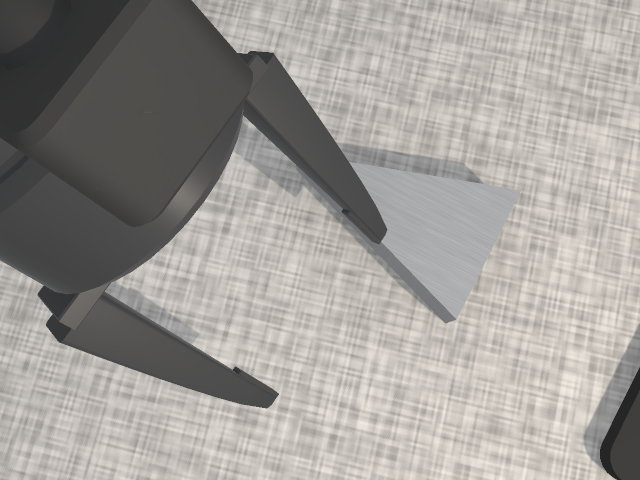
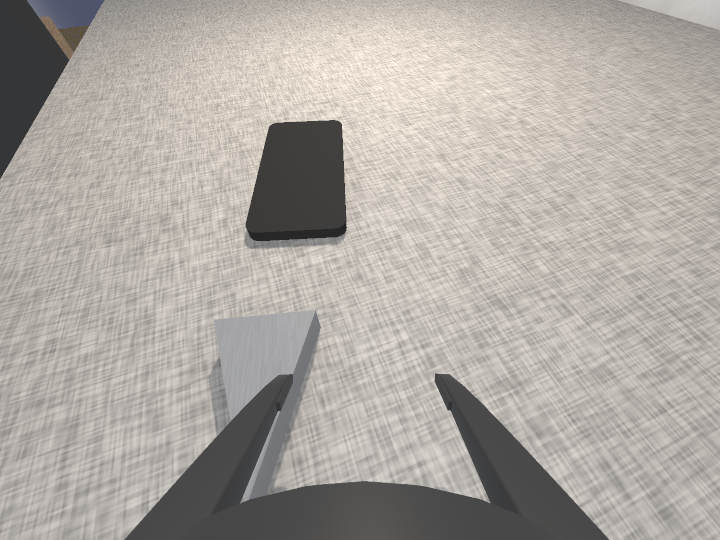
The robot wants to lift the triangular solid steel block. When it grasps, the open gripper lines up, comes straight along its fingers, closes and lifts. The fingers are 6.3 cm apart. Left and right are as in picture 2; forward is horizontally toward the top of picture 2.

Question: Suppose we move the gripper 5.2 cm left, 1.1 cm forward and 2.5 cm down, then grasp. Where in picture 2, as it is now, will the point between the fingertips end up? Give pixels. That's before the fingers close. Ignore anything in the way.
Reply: (268, 369)

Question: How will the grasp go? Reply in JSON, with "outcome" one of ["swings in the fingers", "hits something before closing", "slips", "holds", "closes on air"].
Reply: {"outcome": "holds"}

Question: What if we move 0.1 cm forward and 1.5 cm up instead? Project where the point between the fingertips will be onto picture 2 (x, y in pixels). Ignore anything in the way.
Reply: (363, 364)

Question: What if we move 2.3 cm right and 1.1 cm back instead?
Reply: (417, 404)

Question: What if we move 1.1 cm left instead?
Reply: (338, 377)
